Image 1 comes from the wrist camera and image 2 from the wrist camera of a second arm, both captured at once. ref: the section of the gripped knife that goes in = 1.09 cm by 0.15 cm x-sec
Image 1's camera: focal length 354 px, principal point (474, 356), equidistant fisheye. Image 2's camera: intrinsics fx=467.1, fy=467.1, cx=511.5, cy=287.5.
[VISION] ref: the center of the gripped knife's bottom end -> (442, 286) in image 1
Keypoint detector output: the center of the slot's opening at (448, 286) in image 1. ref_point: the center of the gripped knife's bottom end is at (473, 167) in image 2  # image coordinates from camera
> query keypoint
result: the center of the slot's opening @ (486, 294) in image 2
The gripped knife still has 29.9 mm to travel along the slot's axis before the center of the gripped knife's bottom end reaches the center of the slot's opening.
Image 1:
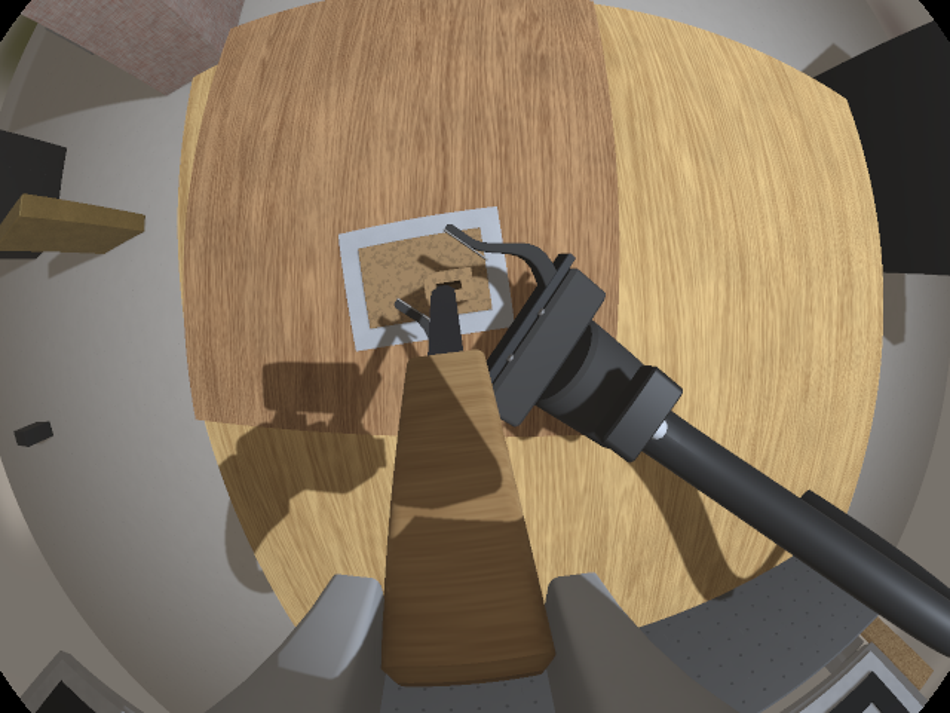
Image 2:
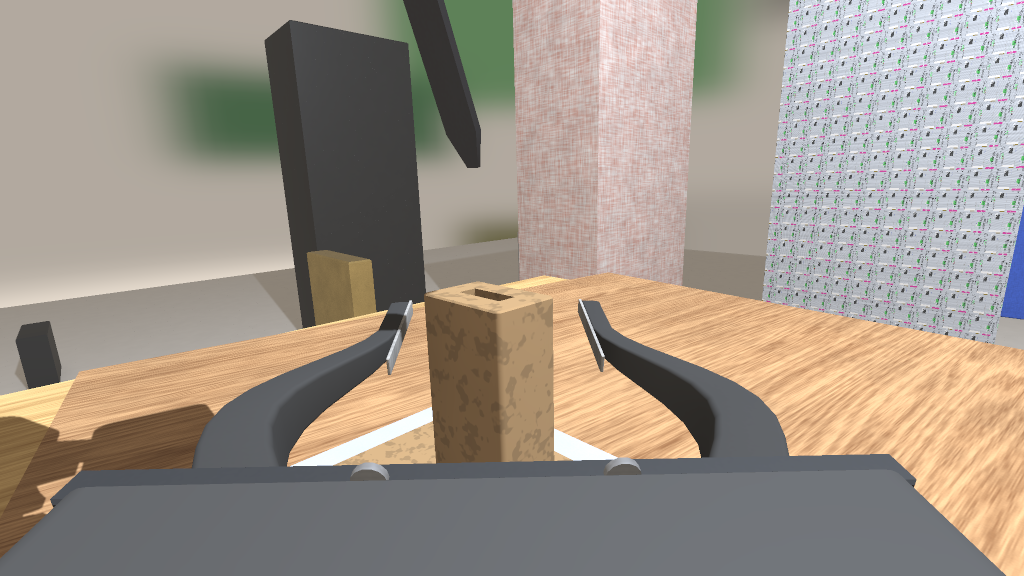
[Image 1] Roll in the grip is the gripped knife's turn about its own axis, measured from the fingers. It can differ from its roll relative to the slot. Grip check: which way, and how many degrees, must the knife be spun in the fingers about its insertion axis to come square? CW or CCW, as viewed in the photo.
CW 6°
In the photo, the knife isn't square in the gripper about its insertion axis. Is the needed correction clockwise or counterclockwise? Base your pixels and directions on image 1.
Clockwise
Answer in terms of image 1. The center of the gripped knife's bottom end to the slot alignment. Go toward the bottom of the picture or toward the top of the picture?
Up
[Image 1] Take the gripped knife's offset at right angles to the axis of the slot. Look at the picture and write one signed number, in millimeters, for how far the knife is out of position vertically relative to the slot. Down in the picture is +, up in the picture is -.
+1 mm
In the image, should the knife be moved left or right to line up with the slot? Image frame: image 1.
Right
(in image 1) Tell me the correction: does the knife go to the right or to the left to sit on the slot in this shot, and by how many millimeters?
To the right, 2 millimeters
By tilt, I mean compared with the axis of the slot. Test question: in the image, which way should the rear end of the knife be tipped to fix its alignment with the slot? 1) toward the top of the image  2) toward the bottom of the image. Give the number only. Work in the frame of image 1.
1
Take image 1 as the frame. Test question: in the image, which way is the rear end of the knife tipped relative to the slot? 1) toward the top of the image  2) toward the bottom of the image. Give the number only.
2
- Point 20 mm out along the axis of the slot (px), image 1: (447, 285)
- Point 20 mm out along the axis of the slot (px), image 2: (482, 211)
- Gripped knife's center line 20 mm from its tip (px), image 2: (445, 75)
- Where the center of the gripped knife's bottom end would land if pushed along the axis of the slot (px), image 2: (479, 294)
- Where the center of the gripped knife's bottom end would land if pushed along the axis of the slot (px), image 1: (446, 288)
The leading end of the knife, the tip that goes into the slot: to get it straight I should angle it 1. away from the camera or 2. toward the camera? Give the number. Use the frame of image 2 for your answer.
2
